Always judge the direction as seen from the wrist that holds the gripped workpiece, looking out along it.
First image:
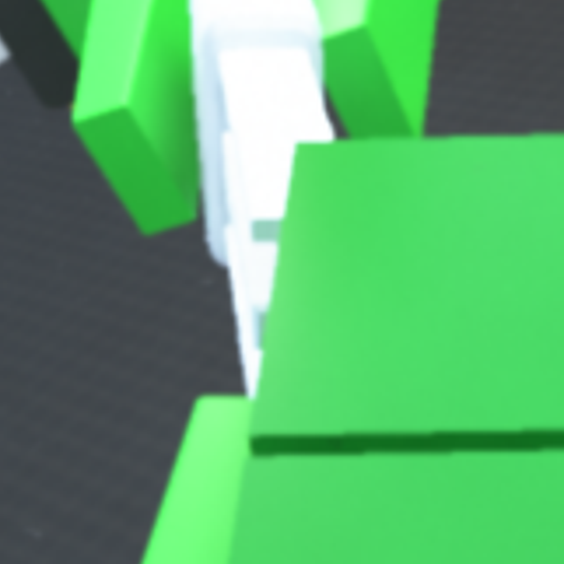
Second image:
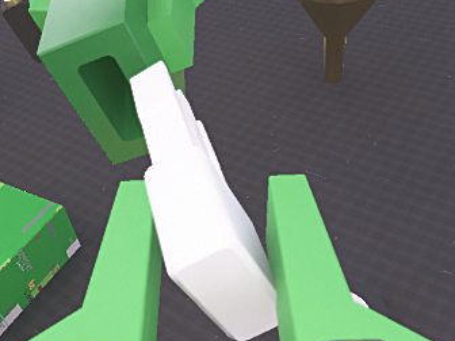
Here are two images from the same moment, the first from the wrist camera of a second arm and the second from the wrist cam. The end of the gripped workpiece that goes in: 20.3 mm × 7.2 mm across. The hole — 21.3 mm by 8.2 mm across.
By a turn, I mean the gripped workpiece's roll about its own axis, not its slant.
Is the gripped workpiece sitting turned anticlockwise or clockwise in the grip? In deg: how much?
anticlockwise, 24.1°

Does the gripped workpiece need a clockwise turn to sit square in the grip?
yes

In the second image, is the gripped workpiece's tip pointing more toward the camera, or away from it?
away
